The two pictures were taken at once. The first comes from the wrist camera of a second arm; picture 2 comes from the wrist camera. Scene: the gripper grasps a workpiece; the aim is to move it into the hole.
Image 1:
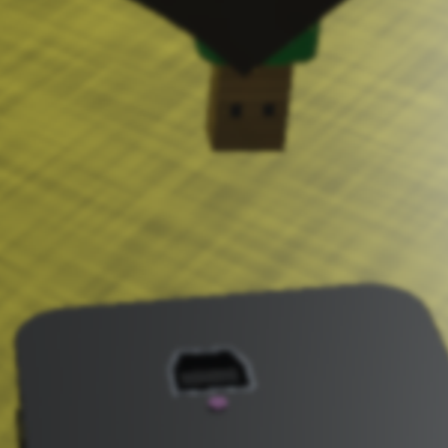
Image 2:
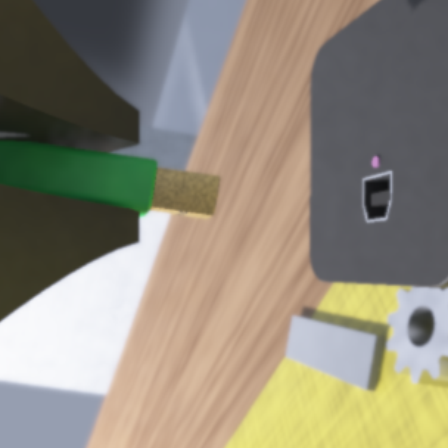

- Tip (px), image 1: (241, 134)
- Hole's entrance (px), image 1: (209, 370)
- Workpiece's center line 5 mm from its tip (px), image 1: (245, 96)
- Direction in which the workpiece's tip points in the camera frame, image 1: [-0.01, 0.90, 0.44]
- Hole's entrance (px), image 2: (376, 197)
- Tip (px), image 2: (213, 198)
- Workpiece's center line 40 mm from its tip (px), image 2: (6, 169)
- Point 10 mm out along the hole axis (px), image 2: (325, 197)
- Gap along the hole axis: 29.7 mm
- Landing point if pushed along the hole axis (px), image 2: (362, 199)
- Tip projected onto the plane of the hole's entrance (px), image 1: (251, 368)
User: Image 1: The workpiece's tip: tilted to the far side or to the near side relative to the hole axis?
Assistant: Far side
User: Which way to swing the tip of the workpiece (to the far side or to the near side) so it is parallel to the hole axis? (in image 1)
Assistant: Near side
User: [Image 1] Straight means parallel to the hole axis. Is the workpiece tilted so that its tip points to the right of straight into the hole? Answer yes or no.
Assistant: no
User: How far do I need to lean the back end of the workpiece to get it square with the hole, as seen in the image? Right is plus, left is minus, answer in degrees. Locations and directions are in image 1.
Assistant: -7°
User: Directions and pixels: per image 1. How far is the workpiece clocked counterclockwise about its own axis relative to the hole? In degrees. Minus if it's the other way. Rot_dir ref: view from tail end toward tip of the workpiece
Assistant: 1
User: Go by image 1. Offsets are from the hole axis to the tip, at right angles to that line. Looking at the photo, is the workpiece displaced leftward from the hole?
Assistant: No
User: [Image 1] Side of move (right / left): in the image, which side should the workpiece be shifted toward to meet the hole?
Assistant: Left
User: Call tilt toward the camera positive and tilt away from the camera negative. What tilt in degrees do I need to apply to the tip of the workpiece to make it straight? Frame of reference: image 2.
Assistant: -7°
